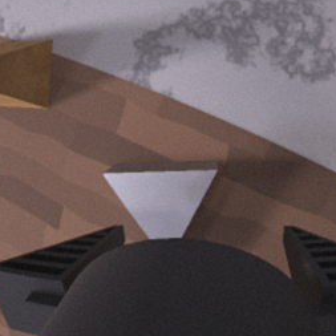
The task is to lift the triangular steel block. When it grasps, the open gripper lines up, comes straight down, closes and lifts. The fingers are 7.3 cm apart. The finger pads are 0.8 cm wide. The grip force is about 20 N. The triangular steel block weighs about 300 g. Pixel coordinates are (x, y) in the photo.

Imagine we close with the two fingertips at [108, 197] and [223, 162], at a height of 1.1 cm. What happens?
It's held firmly, and lifts cleanly.
